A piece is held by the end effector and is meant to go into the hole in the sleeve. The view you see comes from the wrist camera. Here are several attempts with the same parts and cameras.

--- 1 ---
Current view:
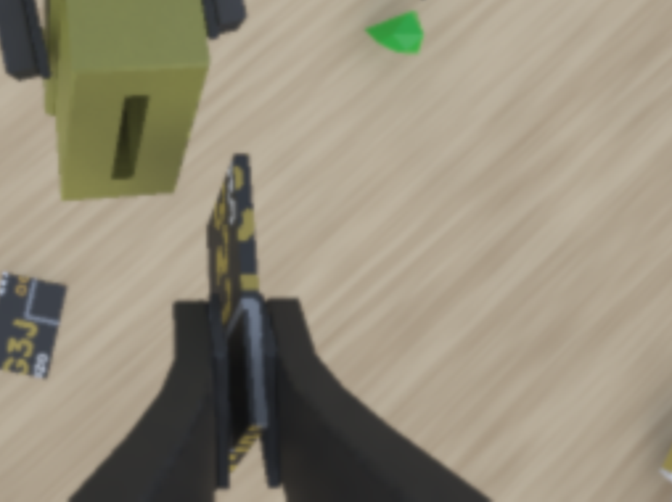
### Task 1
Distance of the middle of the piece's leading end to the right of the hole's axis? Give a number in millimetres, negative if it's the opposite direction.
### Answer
12
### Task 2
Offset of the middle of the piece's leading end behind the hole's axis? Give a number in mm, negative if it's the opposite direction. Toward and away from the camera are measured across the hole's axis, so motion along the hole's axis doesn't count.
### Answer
8
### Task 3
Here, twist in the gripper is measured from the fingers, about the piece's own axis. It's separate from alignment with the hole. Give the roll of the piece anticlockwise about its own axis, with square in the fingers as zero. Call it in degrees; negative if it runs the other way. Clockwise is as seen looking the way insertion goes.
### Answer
-7.7
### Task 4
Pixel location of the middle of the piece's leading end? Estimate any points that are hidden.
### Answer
x=226, y=191
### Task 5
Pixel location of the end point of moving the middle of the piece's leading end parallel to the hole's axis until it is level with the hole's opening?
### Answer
x=220, y=154

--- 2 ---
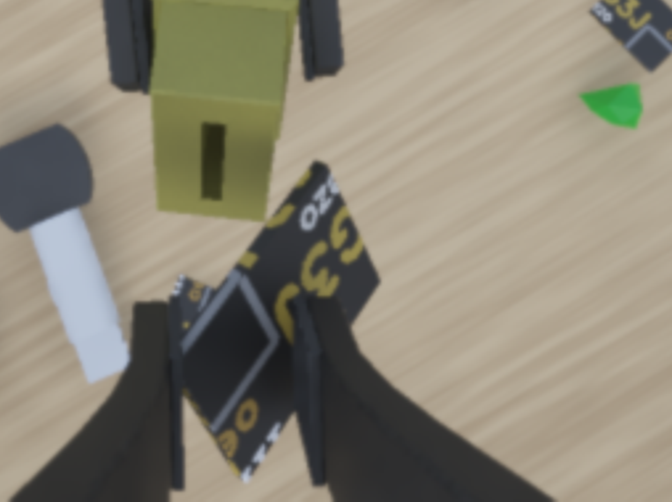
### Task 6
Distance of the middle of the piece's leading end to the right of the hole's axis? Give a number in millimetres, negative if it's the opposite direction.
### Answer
19
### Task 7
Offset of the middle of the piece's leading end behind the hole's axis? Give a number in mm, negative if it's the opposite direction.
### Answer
-1
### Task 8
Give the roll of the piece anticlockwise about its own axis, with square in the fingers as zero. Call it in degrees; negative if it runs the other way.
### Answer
27.5
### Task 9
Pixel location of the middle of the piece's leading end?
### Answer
x=349, y=221
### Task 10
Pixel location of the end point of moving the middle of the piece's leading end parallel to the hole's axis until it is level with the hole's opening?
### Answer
x=350, y=172

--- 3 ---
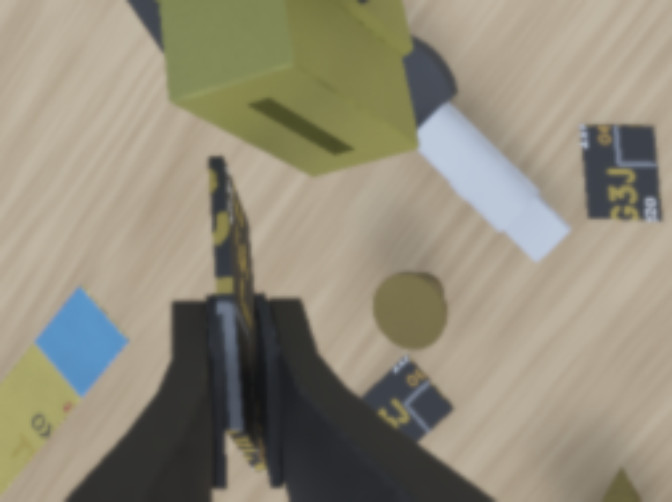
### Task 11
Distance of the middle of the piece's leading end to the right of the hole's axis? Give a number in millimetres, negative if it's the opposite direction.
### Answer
-11
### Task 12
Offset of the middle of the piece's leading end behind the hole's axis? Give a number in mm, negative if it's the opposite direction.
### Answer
12
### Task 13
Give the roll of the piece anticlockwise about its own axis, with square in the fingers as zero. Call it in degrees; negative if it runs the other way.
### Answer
10.1
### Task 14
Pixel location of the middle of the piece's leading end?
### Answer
x=229, y=190
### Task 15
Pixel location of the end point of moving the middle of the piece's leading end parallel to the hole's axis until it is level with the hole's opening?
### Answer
x=226, y=167

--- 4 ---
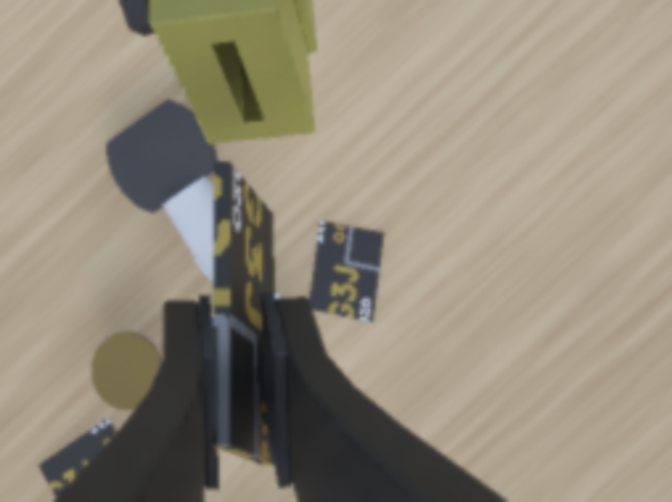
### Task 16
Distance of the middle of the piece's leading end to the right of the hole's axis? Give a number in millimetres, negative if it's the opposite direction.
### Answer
0
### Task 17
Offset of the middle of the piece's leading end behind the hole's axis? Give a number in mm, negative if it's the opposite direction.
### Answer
0
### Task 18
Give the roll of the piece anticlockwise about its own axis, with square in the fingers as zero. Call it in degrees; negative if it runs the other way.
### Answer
16.8
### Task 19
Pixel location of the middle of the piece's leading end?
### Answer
x=245, y=188
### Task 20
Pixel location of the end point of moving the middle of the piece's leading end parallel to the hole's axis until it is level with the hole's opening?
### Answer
x=239, y=85

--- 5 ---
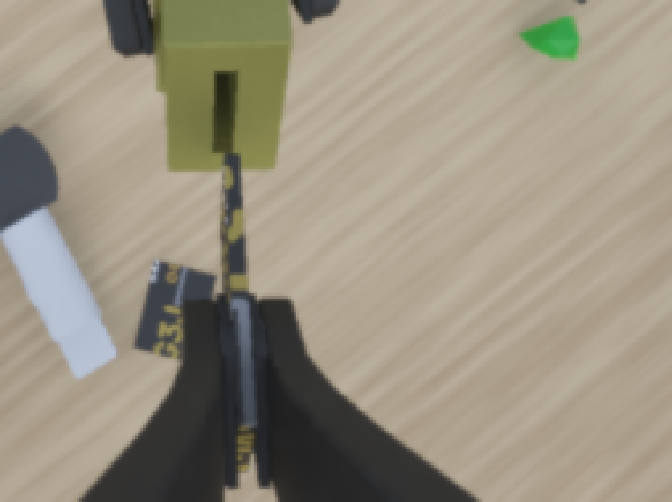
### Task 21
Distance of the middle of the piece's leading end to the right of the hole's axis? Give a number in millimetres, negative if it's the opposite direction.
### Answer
0
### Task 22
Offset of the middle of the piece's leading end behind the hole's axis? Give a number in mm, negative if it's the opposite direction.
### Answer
0
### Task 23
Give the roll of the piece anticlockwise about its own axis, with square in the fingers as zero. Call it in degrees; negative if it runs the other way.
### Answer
0.0
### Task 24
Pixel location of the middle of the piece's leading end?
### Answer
x=229, y=191
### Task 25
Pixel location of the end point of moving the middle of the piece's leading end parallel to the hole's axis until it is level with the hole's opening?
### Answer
x=224, y=114

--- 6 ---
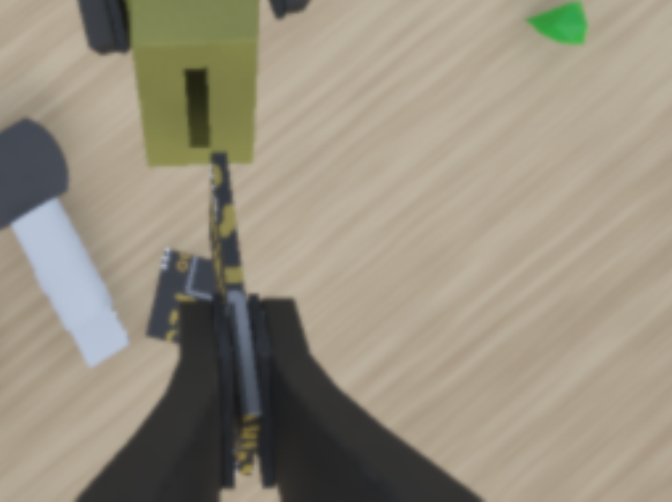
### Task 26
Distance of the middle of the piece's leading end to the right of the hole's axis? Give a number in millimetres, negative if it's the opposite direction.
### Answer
2
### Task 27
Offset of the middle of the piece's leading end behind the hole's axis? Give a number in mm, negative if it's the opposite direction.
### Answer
-1
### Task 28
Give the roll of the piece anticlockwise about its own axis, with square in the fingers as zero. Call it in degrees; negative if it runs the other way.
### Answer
0.1
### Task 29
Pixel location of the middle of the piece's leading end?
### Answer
x=217, y=194
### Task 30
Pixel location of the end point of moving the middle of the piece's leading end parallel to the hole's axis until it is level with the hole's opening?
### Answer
x=212, y=108

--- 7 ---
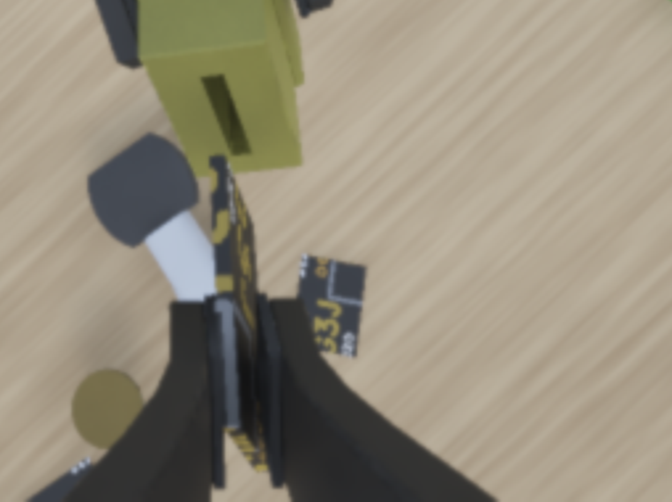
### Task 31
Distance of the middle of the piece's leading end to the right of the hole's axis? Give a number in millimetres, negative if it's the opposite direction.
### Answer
0
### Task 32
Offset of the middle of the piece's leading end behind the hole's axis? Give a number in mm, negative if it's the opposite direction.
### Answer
0
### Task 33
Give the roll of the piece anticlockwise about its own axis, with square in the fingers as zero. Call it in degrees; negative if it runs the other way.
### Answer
11.3
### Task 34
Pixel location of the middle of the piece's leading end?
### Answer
x=232, y=191
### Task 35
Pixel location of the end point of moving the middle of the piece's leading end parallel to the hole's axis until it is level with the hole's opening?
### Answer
x=228, y=118

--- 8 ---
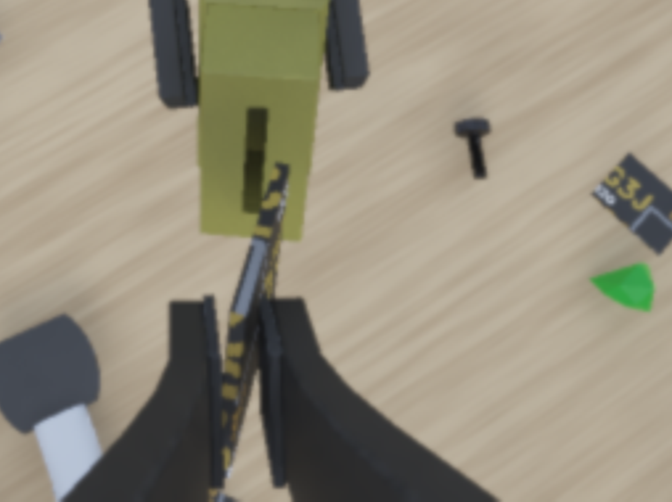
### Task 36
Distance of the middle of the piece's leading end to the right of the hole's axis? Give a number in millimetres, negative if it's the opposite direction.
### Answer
3
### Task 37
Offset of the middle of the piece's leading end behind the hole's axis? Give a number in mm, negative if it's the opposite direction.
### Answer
-2
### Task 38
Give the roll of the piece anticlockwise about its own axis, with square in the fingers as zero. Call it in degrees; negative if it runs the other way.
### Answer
-5.5
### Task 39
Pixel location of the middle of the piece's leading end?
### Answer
x=274, y=235
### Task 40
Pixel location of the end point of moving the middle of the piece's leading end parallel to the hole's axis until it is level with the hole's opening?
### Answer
x=277, y=157
